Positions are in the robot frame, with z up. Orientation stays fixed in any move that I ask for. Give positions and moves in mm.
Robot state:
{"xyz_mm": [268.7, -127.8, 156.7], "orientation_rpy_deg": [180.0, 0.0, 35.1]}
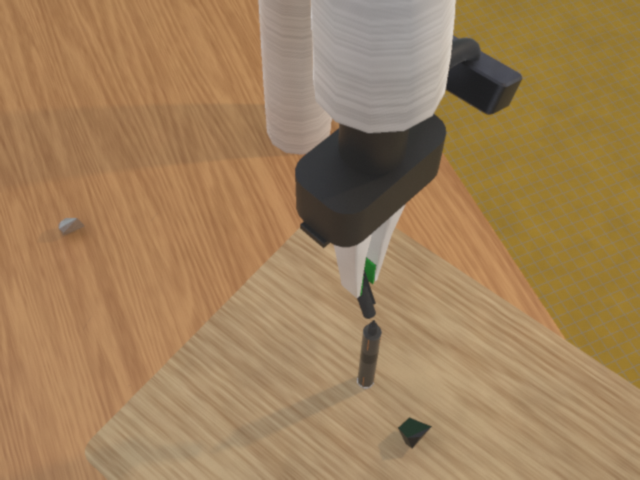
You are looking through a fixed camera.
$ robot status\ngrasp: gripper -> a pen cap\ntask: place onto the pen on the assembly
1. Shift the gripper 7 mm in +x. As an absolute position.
[275.7, -127.8, 156.7]
